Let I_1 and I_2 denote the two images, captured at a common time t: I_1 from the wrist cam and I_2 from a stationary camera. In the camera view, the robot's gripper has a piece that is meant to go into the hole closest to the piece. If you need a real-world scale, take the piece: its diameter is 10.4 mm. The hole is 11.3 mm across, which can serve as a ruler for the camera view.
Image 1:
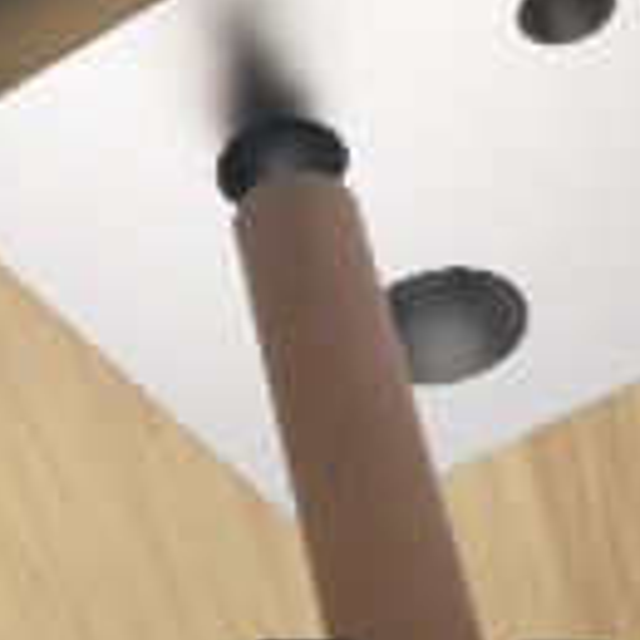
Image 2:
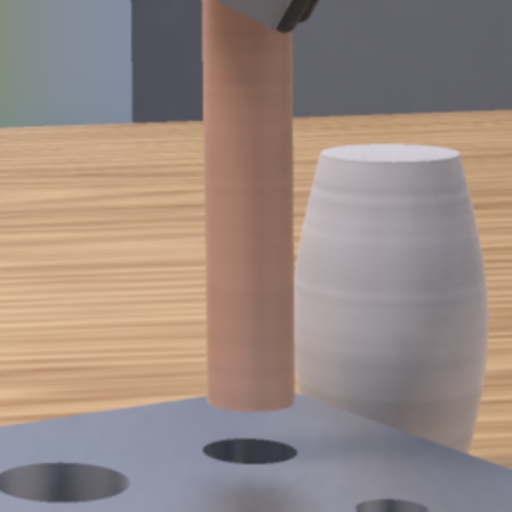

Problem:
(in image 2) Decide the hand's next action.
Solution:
It's lined up and straight, so slide it straight in.
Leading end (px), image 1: (295, 217)
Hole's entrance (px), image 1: (281, 167)
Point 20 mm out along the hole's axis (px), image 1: (328, 344)
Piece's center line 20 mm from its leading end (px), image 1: (343, 405)
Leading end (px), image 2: (250, 401)
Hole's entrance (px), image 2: (249, 451)
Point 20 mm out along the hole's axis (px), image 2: (248, 288)
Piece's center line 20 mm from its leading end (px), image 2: (249, 237)
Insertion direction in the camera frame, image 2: [0.03, 0.99, 0.11]
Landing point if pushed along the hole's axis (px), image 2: (251, 451)
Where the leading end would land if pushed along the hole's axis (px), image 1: (281, 165)
